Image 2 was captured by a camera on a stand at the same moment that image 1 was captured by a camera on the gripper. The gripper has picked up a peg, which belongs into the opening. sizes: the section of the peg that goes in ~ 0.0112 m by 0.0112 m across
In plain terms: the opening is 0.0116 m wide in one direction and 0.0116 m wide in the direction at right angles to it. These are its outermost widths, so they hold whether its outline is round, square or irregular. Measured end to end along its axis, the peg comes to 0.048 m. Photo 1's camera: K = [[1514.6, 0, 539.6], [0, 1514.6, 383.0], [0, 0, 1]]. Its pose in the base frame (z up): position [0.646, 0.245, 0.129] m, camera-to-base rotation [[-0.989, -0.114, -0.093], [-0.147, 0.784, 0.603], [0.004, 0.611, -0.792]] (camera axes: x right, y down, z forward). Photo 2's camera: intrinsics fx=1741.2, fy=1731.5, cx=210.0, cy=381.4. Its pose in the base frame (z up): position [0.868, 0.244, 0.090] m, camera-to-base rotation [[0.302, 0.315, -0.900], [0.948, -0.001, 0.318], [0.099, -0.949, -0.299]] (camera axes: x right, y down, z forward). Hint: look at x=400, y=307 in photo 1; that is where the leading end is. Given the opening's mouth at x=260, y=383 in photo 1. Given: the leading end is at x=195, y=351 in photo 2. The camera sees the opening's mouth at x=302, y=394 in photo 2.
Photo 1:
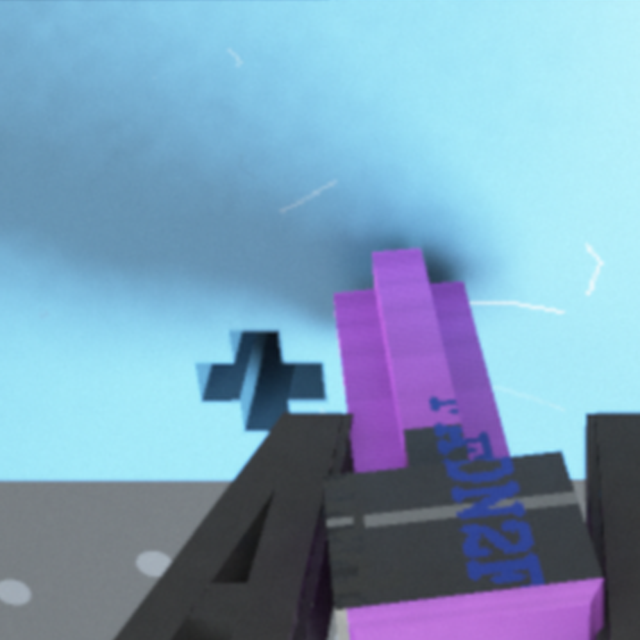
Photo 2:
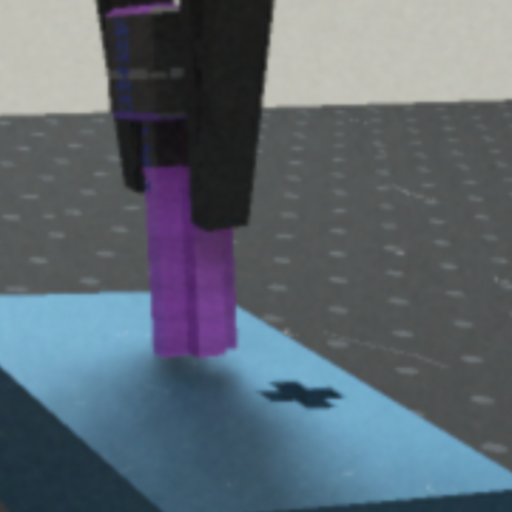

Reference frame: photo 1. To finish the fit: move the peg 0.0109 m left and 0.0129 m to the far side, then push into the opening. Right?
Not yet. Tilt the peg's back end 9 degrees left and 6 degrees to the far side, pivoting on its leading end. Then make that move, and slide it straight in.
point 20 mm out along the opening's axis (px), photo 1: x=225, y=533
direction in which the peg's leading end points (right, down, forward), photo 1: [-0.17, -0.54, 0.82]
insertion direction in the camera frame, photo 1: [0.00, -0.61, 0.79]
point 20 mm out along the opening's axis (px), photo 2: x=319, y=253
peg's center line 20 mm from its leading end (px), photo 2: x=189, y=209
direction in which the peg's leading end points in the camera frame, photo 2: [0.04, 0.98, 0.18]
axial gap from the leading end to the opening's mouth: 0.0024 m
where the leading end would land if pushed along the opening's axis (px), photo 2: x=193, y=367
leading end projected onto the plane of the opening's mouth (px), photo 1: x=402, y=291
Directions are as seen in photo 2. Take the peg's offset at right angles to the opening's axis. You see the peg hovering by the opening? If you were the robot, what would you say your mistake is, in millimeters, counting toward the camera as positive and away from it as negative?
-6.9 mm
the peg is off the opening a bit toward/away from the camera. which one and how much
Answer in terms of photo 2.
away, 6.9 mm
